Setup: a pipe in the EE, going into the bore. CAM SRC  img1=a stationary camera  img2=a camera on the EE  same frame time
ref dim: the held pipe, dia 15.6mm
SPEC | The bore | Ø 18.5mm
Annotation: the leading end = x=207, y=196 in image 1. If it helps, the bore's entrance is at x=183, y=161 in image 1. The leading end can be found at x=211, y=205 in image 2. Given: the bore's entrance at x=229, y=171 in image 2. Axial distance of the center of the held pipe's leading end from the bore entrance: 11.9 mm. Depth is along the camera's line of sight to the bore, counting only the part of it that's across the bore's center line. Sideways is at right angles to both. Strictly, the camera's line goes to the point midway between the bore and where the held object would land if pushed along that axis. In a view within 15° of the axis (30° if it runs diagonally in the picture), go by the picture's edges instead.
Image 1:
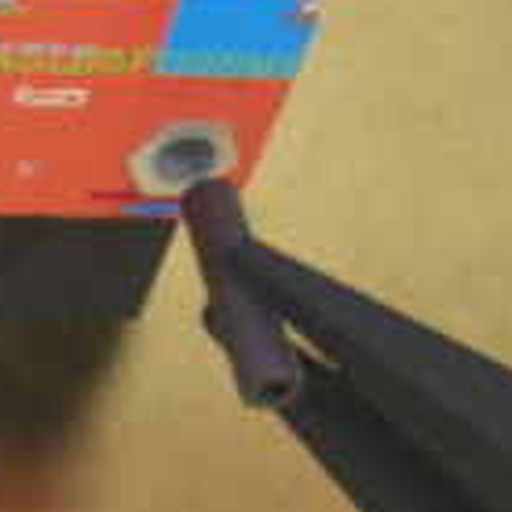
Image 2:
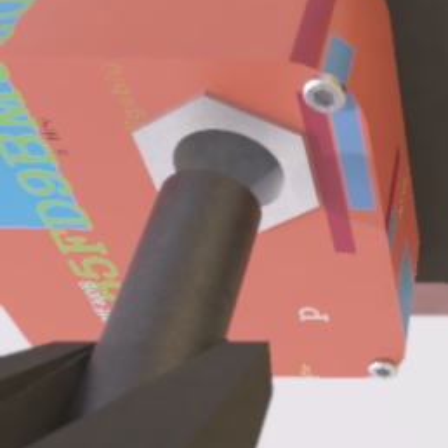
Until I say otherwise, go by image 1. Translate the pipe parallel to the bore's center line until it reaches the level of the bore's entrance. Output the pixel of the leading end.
x=197, y=163
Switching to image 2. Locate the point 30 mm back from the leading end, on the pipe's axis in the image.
x=156, y=364
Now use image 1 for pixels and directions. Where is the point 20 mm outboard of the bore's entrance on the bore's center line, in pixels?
x=202, y=217
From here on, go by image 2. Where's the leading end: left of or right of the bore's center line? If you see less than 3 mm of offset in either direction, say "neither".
neither
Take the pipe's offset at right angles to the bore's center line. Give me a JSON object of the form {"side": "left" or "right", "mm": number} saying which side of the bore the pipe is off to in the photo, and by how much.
{"side": "left", "mm": 1.0}
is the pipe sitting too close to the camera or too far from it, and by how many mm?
too close to the camera, 3.9 mm
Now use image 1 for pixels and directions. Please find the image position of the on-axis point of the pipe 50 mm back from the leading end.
x=258, y=350
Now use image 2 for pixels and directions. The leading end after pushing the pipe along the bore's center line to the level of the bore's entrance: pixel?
x=228, y=154
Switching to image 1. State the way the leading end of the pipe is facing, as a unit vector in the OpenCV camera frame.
[-0.11, -0.72, 0.68]
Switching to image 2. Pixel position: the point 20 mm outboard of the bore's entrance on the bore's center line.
x=199, y=260
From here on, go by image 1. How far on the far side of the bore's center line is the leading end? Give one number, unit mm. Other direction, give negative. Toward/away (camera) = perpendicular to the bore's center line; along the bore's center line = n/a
2.6
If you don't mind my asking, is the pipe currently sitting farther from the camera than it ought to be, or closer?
farther
